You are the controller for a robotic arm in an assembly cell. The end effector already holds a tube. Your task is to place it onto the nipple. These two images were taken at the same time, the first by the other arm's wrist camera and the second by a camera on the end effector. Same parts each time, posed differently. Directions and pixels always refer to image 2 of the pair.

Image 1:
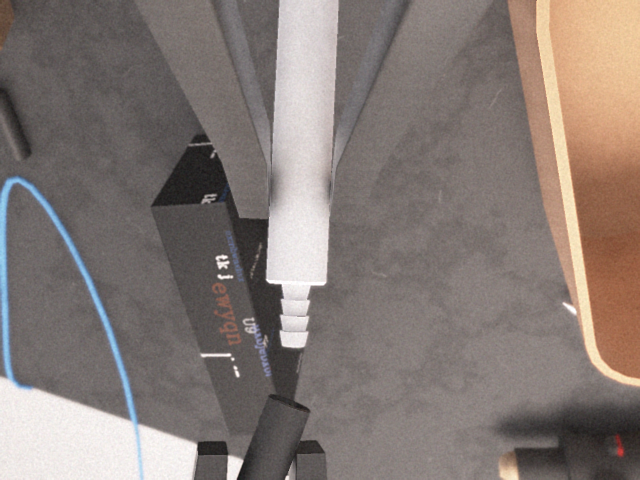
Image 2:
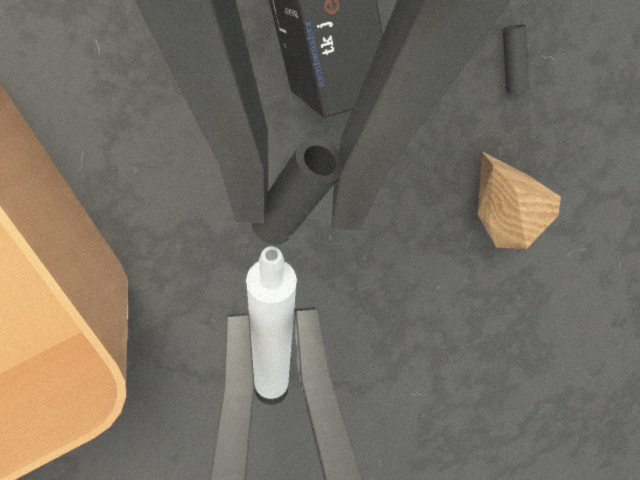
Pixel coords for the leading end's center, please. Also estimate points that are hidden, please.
[271, 225]
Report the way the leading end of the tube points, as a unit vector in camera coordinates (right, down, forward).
[-0.39, 0.42, 0.82]
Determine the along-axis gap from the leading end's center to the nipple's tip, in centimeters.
1.13 cm

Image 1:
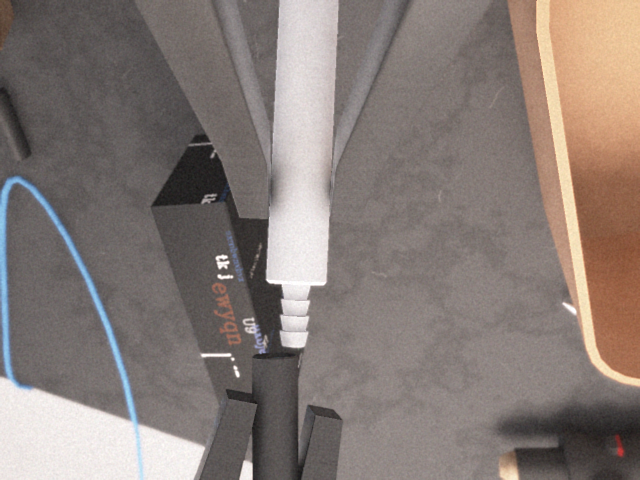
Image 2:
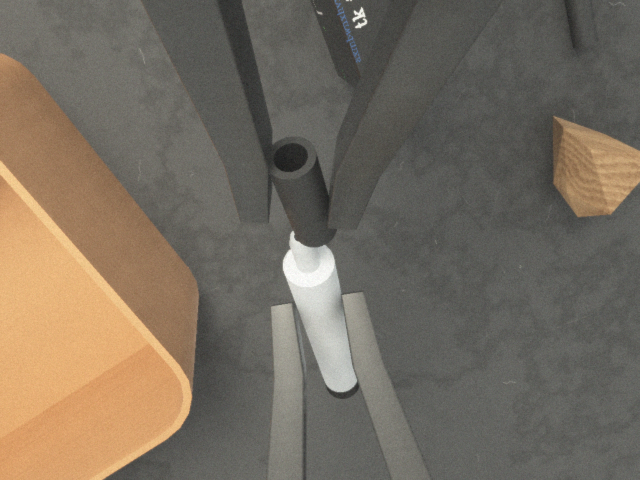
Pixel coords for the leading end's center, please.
[315, 228]
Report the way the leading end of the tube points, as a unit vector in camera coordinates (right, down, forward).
[0.16, 0.46, 0.87]
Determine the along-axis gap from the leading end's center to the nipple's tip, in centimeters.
0.19 cm
